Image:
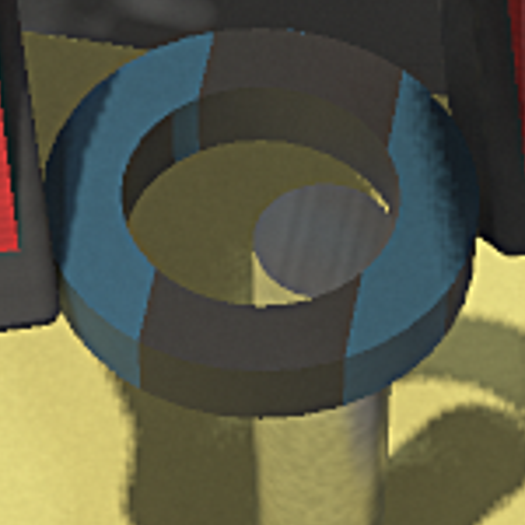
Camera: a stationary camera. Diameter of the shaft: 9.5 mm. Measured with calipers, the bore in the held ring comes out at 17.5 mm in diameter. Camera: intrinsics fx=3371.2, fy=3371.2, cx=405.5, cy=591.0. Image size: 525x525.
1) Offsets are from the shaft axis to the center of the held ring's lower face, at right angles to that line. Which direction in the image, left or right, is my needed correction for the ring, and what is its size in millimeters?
Right, 4.2 mm
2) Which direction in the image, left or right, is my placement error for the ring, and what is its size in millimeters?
Left, 4.2 mm
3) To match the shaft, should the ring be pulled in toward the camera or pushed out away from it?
Pushed out
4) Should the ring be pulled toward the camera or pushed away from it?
pushed
